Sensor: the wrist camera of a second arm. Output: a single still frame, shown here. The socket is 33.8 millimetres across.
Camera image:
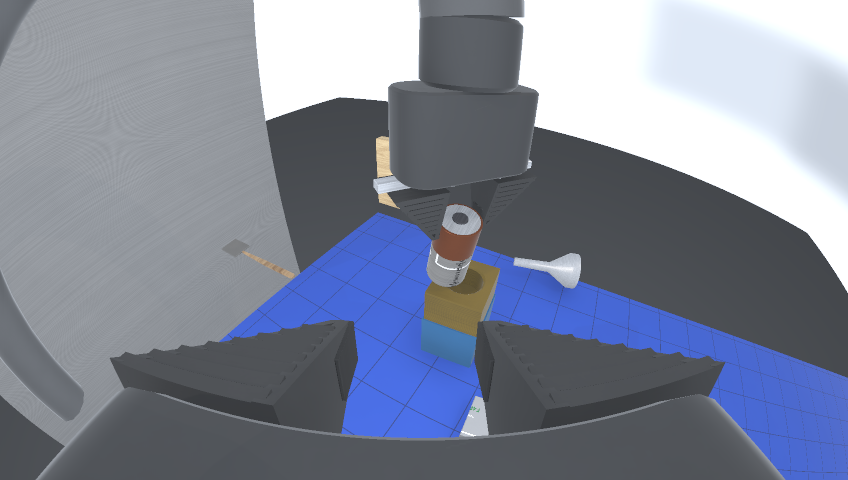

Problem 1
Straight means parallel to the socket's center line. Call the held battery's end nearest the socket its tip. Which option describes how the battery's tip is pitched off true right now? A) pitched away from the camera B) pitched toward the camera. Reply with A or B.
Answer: A

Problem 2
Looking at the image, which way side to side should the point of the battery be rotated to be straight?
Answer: Right

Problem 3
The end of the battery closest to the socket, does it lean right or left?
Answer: It leans left.

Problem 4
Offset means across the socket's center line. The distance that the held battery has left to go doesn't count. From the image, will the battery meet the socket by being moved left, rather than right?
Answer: No

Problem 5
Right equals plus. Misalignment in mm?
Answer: -16.2 mm

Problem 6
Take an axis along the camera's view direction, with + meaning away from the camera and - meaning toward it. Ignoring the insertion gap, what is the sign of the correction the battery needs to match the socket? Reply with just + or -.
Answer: +

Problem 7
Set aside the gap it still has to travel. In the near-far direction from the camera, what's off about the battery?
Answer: It's too near the camera.

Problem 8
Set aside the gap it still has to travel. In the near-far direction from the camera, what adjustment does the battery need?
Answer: Move it farther from the camera.
